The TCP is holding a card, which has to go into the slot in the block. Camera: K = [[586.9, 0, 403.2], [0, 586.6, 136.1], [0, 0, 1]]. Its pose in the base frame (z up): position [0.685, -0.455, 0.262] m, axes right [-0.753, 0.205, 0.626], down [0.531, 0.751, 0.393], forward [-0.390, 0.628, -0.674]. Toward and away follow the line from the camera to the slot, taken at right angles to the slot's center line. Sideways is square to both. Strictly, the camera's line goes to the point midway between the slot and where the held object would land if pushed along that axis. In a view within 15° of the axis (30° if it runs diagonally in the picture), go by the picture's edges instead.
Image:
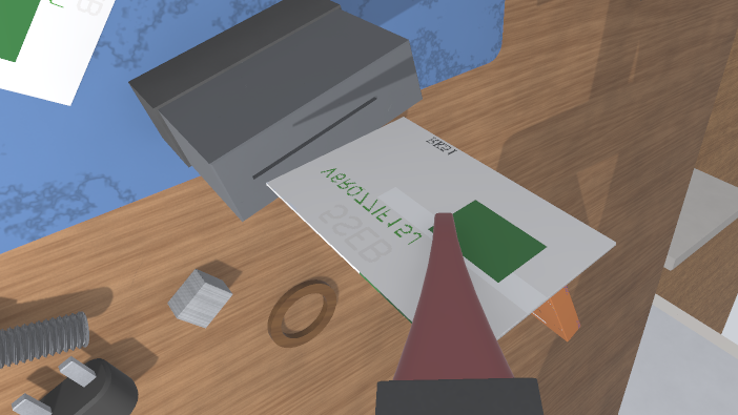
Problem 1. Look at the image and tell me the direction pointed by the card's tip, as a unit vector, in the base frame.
[0.00, 0.00, -1.00]
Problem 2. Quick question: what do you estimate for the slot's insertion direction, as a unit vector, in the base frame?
[0.00, 0.00, -1.00]
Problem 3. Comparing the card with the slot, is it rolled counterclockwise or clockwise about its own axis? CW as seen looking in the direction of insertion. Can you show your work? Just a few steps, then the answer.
Across its tip, its midline runs from (270, 181) to (400, 119)
Matched to the slot, that would run from (274, 192) to (398, 108)
So it's rolled about 10° clockwise
Answer: Clockwise
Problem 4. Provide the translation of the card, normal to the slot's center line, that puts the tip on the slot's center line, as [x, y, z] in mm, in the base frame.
[-1.9, 5.9, 0.0]
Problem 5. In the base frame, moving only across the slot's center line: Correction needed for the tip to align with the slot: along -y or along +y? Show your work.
Move toward the bottom of the picture ≈ 0.8 mm, along [0.90, 0.43, 0.00]
Move to the far side ≈ 6.1 mm, along [-0.43, 0.90, 0.00]
y: 0.8 × 0.43 + 6.1 × 0.9 = 5.8 mm
Answer: +y
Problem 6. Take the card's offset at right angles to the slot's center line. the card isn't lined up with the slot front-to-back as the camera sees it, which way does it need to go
back, away from the camera
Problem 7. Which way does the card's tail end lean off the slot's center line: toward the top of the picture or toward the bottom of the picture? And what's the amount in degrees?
0°
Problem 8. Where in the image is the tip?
(339, 148)
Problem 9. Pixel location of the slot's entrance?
(318, 135)
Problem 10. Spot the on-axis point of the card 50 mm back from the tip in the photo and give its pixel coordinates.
(441, 223)
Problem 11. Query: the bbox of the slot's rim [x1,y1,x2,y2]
[254, 96, 376, 178]
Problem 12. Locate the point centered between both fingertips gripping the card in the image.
(444, 222)
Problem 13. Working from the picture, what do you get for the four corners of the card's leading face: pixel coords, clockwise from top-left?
(269, 180), (400, 117), (400, 120), (270, 182)
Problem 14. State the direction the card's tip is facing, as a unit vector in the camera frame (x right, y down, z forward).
[-0.63, -0.39, 0.67]
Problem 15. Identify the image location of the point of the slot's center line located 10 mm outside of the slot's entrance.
(333, 146)
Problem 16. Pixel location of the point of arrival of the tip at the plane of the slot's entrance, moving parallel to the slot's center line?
(308, 125)
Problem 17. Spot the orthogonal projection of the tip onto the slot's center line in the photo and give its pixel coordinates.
(348, 158)
